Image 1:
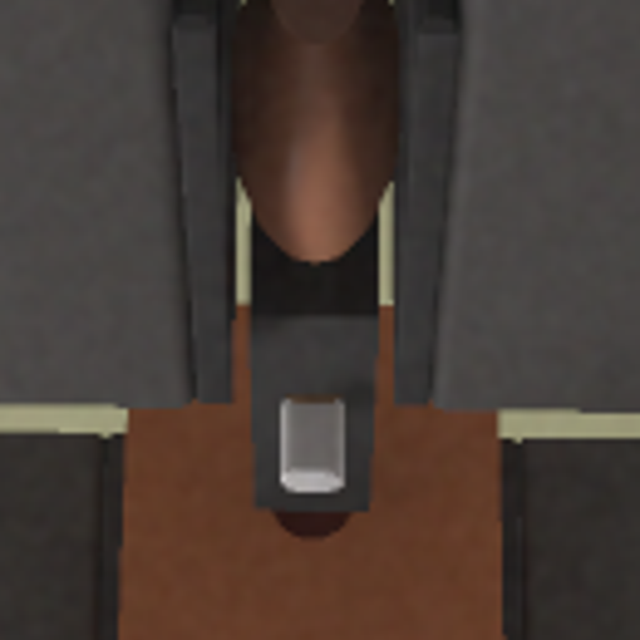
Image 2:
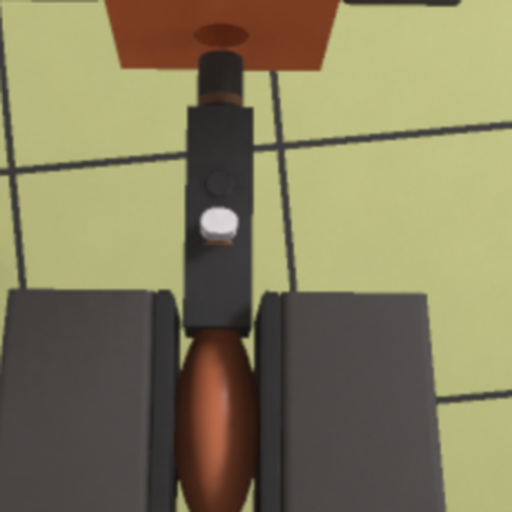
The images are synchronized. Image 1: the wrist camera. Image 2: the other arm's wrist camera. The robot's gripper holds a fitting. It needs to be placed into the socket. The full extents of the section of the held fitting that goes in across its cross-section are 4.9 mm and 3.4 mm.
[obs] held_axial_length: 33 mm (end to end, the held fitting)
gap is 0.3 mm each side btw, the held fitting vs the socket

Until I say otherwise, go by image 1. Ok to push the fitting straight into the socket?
Yes. It's lined up and straight, so guide it straight in.
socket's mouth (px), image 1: (312, 481)
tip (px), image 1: (312, 461)
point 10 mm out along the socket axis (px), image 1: (313, 366)
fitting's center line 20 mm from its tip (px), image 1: (314, 202)
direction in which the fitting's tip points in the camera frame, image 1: [-0.02, 0.40, 0.92]
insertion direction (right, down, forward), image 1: [-0.02, 0.40, 0.92]
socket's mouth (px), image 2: (221, 35)
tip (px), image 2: (220, 59)
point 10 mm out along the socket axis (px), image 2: (219, 166)
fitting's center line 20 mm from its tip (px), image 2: (217, 331)
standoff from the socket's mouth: 1.9 mm
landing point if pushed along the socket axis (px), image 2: (221, 35)
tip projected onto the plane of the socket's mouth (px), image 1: (312, 481)
